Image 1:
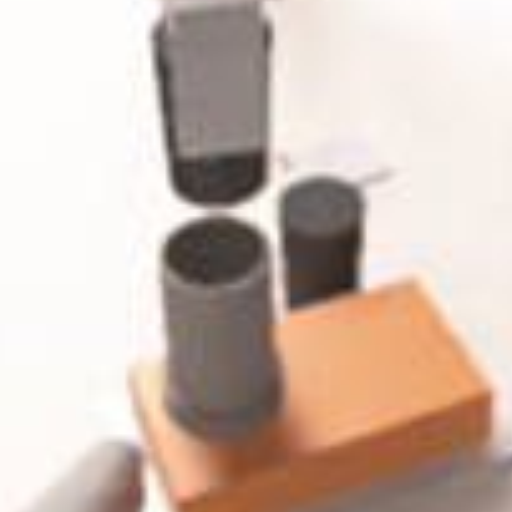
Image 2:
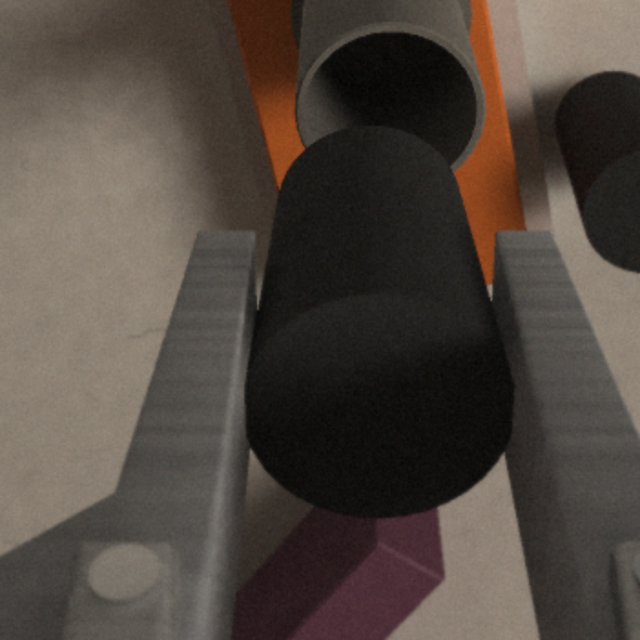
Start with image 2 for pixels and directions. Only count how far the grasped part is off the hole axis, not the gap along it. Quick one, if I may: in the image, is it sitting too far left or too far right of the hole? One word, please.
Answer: left
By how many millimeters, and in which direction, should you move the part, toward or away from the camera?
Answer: 1.5 mm toward the camera
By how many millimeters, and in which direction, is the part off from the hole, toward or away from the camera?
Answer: 1.5 mm away from the camera
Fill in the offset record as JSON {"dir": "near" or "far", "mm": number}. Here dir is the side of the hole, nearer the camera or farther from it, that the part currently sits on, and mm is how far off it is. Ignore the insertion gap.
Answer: {"dir": "far", "mm": 1.5}
